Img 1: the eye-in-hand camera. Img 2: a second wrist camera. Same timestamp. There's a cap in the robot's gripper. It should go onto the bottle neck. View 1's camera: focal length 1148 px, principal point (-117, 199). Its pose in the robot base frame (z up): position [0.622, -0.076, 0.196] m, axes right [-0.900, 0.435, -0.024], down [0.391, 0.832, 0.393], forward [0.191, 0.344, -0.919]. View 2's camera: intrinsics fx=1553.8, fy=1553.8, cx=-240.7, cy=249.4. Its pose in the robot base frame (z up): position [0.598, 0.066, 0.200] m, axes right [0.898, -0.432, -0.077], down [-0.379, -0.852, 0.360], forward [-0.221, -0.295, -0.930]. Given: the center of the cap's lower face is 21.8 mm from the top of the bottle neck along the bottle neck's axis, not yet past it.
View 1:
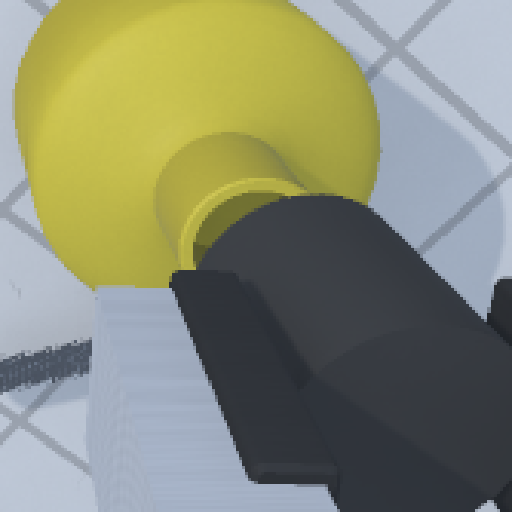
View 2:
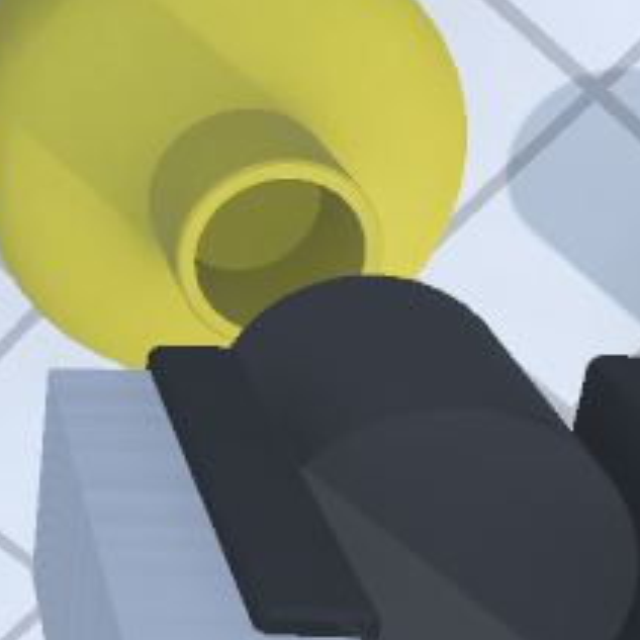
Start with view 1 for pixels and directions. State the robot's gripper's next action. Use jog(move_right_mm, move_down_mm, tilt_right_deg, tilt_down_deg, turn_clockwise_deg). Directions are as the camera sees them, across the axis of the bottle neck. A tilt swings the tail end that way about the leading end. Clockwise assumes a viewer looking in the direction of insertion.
jog(2.0, 5.0, -4, -3, 0)
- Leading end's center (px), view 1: (295, 290)
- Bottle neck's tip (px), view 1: (254, 246)
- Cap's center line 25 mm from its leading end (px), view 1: (398, 429)
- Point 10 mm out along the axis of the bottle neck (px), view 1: (276, 282)
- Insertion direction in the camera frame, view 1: [0.02, -0.39, 0.92]
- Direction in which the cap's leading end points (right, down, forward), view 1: [-0.05, -0.43, 0.90]
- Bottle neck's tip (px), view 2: (279, 257)
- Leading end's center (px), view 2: (359, 411)
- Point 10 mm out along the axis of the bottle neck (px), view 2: (306, 298)
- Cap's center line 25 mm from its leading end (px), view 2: (436, 563)
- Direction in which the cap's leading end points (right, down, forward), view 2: [0.15, -0.31, 0.94]
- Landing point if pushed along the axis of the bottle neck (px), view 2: (294, 306)
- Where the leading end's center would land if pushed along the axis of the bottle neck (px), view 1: (243, 211)
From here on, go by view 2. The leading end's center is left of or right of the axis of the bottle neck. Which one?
Right
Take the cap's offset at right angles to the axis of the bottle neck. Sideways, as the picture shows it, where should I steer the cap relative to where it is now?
Further left
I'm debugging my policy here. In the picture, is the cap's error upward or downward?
Downward
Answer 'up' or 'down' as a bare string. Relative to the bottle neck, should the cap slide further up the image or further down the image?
up
